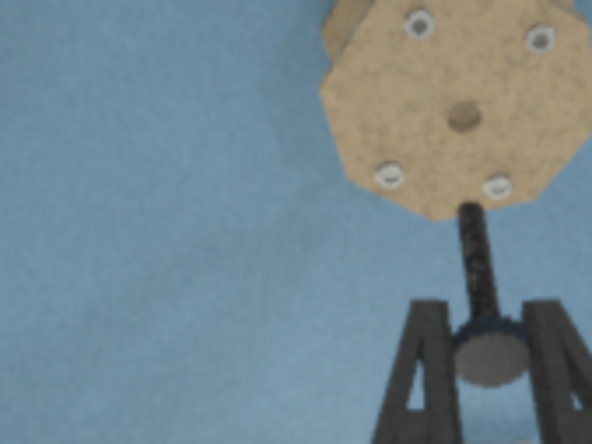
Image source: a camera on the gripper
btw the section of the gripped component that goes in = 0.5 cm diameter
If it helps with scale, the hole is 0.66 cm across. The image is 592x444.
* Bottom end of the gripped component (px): x=470, y=210
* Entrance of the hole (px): x=464, y=117
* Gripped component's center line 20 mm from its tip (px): x=480, y=284
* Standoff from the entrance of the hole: 25.7 mm
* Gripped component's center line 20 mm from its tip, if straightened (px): x=480, y=284
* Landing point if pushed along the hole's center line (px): x=458, y=131
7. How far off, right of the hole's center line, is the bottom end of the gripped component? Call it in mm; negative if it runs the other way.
-1.6
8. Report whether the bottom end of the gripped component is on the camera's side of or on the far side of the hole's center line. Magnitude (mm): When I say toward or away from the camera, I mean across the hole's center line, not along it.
2.8 mm to the far side
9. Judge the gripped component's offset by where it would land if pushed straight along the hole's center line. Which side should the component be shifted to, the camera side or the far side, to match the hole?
The camera side, 2.8 mm.
